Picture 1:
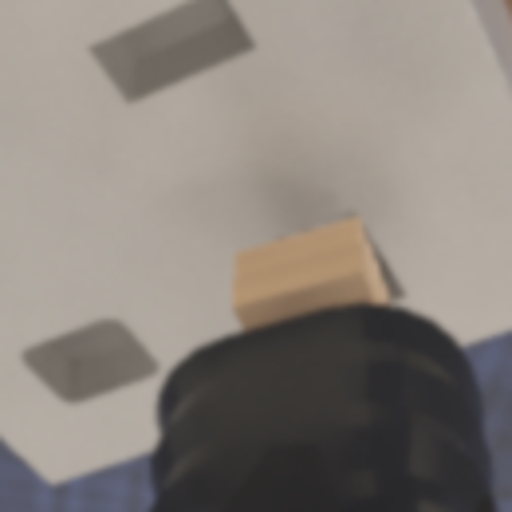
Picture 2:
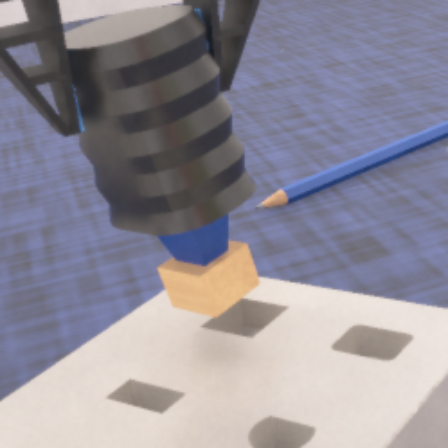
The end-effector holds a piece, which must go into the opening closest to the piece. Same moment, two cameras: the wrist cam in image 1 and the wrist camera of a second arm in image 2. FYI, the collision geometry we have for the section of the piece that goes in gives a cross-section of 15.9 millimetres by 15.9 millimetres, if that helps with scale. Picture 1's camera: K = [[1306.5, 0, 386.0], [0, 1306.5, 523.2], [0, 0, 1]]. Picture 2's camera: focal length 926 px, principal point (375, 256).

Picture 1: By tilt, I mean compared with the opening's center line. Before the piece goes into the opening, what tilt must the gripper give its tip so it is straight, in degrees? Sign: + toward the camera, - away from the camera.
+7°
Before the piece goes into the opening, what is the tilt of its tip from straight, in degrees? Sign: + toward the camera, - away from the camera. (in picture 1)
-7°
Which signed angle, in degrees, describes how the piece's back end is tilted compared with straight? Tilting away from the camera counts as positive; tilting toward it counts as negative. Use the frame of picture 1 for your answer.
-7°
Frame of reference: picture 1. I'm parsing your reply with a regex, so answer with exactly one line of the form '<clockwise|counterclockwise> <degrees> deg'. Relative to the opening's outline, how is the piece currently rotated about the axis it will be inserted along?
clockwise 9 deg
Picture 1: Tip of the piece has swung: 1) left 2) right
1
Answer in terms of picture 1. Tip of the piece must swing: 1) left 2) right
2
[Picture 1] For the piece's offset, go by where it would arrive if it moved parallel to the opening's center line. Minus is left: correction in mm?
1.0 mm
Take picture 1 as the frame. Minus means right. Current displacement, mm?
1.0 mm
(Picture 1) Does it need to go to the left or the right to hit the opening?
right
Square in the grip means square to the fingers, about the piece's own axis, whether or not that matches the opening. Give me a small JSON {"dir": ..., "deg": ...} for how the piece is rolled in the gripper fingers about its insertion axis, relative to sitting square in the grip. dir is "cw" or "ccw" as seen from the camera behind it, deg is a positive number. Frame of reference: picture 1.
{"dir": "ccw", "deg": 14}
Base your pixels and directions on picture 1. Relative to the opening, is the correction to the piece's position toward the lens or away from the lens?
Away from the lens
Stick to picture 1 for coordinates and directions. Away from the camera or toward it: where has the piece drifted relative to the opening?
Toward it
